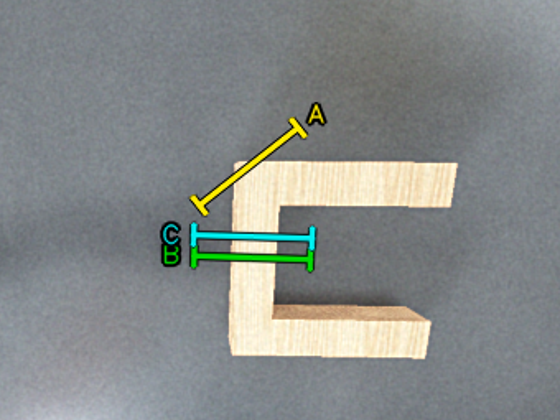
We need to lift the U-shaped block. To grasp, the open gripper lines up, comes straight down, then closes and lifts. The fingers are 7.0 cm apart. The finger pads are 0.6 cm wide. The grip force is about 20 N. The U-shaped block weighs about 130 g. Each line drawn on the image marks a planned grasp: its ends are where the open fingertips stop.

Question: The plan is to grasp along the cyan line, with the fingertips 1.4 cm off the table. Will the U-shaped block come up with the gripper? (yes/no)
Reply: yes
